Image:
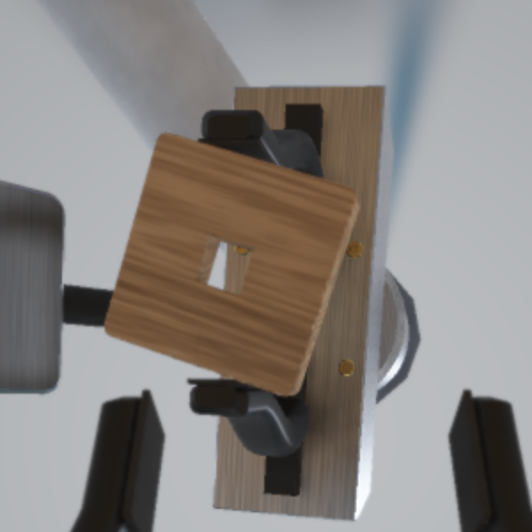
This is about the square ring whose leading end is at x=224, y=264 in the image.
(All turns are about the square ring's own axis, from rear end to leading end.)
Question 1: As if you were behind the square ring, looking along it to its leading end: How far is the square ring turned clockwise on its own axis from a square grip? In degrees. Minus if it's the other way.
-15
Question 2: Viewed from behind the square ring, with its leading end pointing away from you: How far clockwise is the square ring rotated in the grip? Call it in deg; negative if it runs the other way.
-15
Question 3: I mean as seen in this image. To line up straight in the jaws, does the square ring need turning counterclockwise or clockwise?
Counterclockwise
